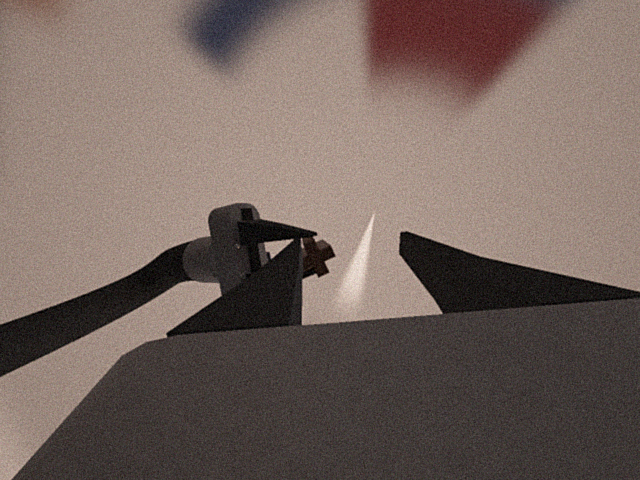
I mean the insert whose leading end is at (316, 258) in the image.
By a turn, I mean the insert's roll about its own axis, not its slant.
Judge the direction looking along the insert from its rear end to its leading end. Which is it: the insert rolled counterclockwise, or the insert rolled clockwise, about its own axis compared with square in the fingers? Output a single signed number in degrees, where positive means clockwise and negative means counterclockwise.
16
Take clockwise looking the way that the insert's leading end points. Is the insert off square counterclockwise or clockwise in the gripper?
clockwise
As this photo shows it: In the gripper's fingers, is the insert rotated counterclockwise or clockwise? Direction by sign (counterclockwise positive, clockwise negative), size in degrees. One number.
16
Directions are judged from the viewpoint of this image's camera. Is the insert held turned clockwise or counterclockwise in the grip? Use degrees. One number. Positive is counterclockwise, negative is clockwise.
16
